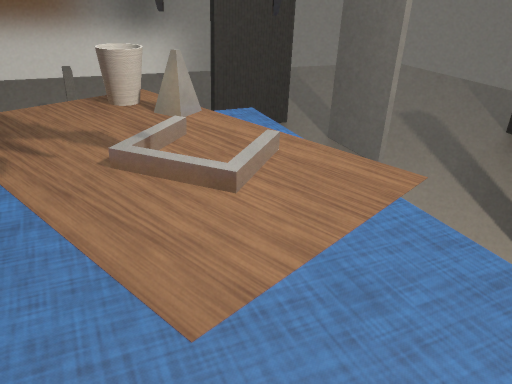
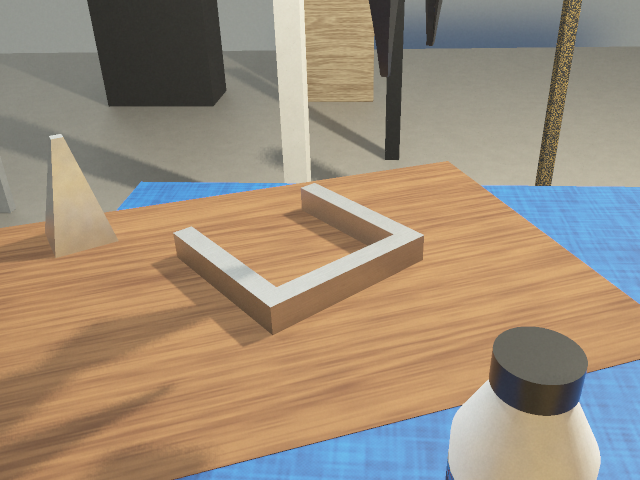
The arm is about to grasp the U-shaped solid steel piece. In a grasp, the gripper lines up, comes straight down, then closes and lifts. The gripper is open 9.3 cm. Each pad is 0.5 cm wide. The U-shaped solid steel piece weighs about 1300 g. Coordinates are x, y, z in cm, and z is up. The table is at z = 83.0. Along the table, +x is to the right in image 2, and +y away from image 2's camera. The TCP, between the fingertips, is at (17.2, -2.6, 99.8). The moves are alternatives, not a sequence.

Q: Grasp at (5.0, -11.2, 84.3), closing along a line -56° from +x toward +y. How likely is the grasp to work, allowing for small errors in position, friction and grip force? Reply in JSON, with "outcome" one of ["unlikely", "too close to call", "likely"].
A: {"outcome": "unlikely"}

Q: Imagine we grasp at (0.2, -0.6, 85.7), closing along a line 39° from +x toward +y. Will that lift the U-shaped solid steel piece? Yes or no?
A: No

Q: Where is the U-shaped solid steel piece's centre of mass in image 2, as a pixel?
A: (310, 254)

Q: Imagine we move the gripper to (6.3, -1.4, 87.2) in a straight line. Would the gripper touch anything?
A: No.
